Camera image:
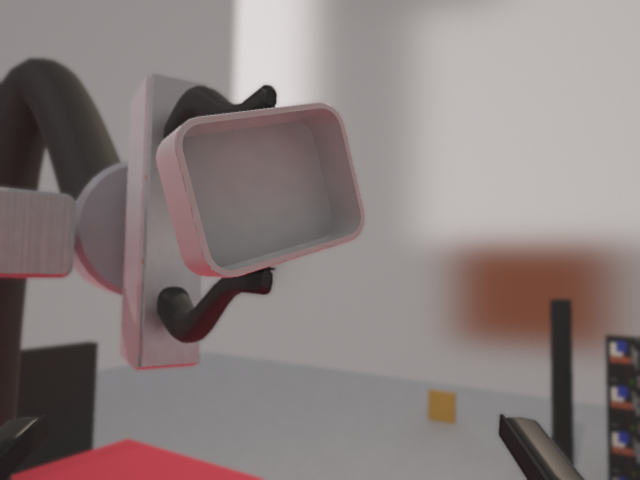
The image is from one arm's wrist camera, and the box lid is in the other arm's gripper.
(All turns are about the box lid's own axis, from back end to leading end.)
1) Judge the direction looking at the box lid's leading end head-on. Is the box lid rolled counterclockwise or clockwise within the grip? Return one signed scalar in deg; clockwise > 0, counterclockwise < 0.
-17
